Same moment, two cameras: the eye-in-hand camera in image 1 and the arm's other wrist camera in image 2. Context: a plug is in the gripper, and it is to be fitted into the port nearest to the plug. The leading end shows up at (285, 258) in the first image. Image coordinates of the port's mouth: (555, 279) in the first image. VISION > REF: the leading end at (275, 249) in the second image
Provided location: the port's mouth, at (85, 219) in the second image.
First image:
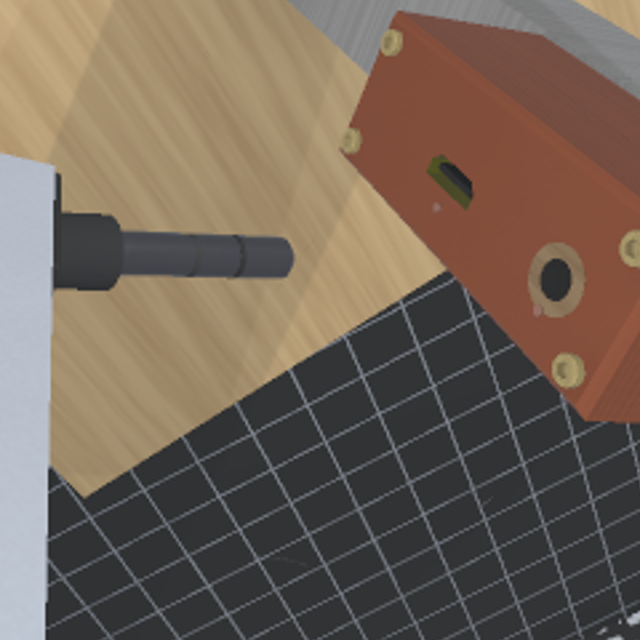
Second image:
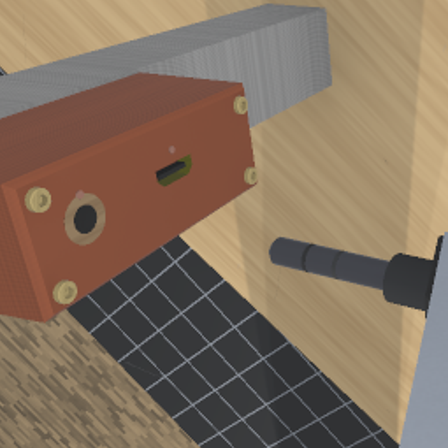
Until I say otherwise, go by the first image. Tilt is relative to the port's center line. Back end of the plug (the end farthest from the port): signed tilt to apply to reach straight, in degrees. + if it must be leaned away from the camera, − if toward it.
5.5°

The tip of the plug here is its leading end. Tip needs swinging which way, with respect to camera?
Toward the camera.

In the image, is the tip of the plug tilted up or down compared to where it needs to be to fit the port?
up

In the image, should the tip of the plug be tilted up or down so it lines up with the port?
down
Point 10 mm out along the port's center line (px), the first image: (505, 275)
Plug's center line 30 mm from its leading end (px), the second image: (395, 277)
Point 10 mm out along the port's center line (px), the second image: (121, 224)
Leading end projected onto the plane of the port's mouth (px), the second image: (83, 220)
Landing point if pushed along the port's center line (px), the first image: (557, 282)

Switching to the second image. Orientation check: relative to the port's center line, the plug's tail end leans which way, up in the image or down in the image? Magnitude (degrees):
Down, 3.7°

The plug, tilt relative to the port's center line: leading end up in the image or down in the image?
Up
